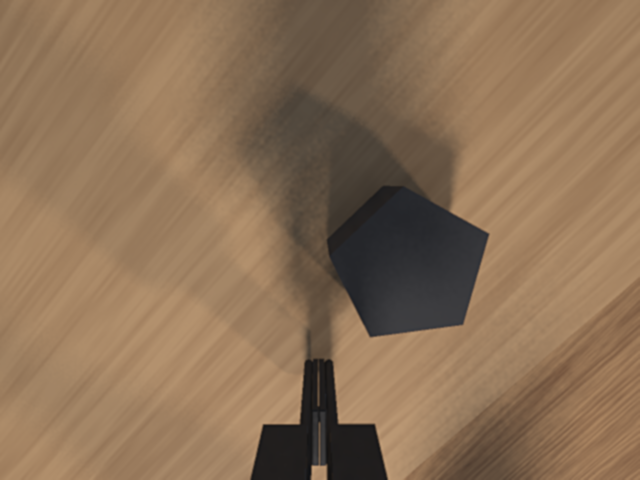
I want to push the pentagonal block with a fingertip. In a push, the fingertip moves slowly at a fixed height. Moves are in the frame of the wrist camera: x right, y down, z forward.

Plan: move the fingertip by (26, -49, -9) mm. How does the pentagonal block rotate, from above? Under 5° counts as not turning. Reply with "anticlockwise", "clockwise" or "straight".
straight
